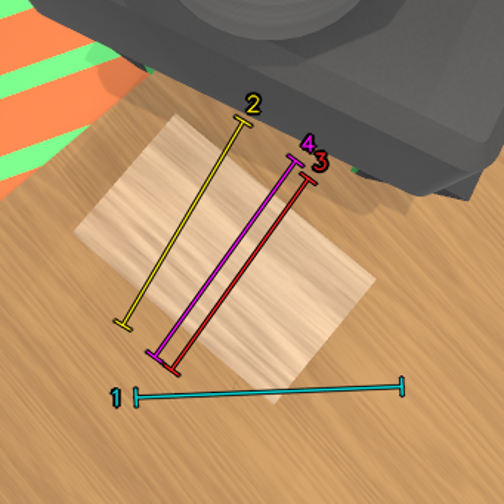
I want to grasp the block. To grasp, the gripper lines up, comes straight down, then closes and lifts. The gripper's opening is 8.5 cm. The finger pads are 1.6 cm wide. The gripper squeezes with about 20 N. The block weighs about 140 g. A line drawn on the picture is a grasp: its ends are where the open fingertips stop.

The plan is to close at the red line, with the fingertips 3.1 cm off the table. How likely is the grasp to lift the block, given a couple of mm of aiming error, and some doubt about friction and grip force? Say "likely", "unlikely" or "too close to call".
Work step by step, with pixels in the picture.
Open fingertips: (171, 369) and (308, 178)
Way in: clear.
The fingers overlap it by 2.5 cm from their tips.
Width at the pads: 5.1 cm
Once gripped, the pads press on it about 5° from head-on.
Weight: about 140 g
Center of mass: (227, 259), 0.7 cm horizontally from the middle of where it's gripped
The pads can hold that.
Answer: likely
